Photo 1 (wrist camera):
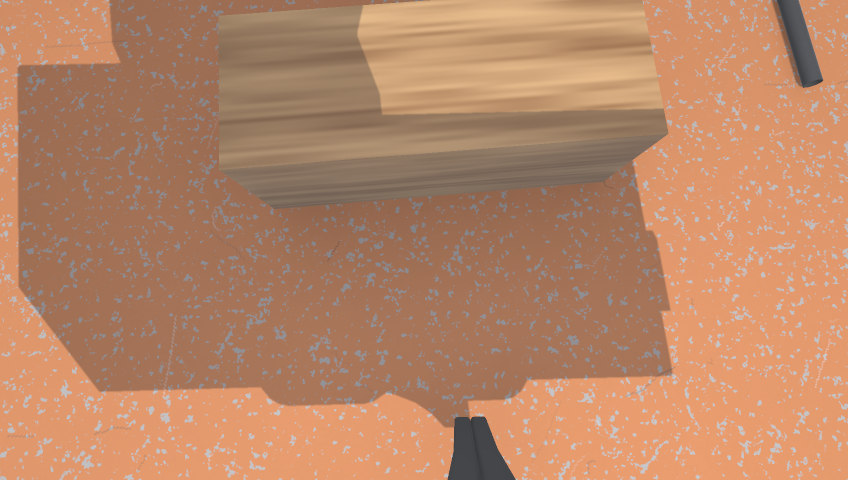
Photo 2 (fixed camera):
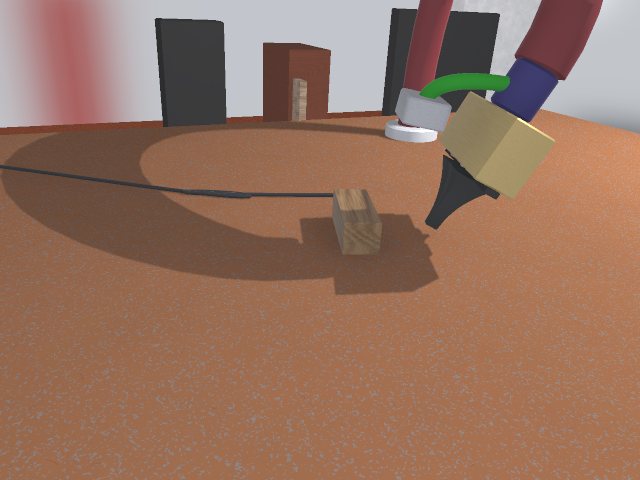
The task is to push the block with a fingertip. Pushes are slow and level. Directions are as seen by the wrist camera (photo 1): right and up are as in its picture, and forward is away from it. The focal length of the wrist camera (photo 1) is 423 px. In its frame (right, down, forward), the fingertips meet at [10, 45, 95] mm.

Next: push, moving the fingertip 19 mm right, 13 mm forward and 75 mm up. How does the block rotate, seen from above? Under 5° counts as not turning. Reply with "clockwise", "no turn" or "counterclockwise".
counterclockwise
